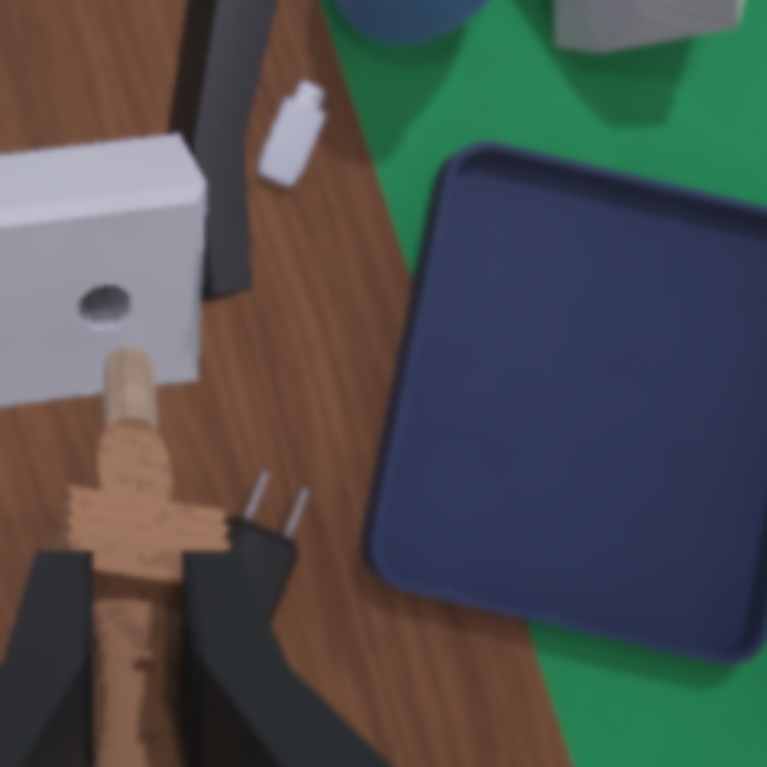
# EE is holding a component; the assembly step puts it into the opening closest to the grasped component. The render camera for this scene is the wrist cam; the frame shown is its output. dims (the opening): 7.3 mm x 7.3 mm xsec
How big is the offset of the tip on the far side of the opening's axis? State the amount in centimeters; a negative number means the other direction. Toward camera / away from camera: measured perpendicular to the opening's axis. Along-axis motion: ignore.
0.5
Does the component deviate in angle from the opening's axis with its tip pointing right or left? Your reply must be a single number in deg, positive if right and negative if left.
12
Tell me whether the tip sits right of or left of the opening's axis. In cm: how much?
0.0 cm
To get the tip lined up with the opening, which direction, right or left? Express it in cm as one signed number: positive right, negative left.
0.0
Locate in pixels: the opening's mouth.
[104, 307]
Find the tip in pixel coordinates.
[128, 363]
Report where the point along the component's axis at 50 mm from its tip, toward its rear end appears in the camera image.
[138, 658]
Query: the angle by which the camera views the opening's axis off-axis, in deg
37°
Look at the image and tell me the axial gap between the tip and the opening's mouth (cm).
0.7 cm
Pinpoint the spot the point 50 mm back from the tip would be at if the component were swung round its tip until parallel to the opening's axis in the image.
[234, 646]
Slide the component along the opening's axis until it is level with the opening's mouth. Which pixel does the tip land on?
[117, 332]
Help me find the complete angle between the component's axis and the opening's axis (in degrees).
12°
